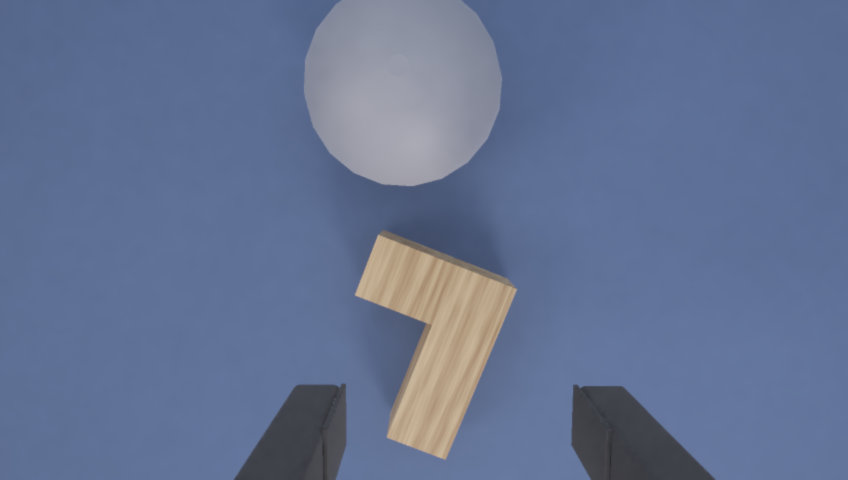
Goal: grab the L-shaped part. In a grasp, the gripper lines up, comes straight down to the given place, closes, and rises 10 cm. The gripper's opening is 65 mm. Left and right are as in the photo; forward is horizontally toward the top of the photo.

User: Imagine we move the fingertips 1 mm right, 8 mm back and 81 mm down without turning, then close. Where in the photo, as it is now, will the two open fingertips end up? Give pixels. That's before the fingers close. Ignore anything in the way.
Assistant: (376, 353) and (523, 354)

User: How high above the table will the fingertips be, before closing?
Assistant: 7 mm

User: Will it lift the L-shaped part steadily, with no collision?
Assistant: Yes

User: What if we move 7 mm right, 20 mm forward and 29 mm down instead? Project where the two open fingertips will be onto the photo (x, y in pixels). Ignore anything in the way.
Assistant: (377, 320) and (568, 321)

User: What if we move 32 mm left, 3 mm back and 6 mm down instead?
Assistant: (244, 413) and (460, 414)

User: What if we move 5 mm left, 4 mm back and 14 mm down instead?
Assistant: (337, 407) and (543, 408)

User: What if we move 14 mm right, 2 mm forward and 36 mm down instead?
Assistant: (401, 365) and (584, 365)
